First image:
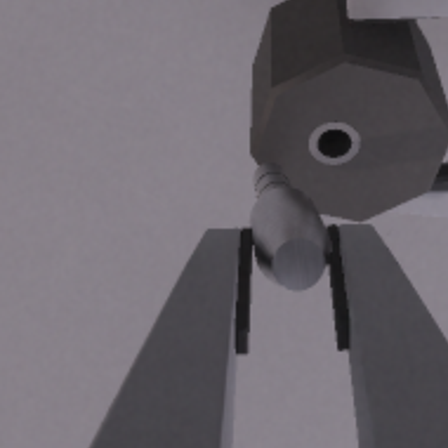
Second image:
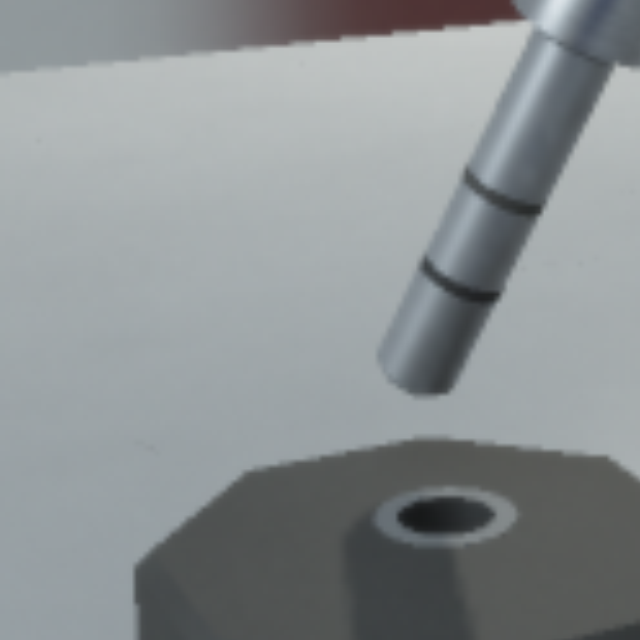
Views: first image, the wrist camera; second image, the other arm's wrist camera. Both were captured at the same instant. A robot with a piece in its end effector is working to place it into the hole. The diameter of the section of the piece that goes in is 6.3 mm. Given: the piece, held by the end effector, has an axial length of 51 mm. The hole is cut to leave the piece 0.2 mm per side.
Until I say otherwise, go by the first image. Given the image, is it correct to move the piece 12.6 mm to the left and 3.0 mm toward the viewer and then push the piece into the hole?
Not yet. That move goes the wrong way. Tilt the piece's rear end 5.7° to the left and 25.6° away from the viewer, pivoting on its tip. Move the piece 12.6 mm to the right and 3.0 mm toward the viewer. Then guide it straight in.
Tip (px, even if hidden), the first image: (269, 178)
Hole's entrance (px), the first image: (334, 143)
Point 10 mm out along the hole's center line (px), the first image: (337, 176)
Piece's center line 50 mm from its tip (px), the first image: (297, 262)
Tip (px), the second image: (410, 380)
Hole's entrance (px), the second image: (446, 516)
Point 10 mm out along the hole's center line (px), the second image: (442, 379)
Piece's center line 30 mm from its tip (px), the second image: (582, 30)
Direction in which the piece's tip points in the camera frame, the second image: [-0.42, 0.86, 0.29]
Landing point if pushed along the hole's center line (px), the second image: (412, 448)
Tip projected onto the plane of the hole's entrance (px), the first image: (269, 160)
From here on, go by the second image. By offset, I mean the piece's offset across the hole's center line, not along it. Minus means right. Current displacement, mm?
2.3 mm
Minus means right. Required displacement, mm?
-2.3 mm
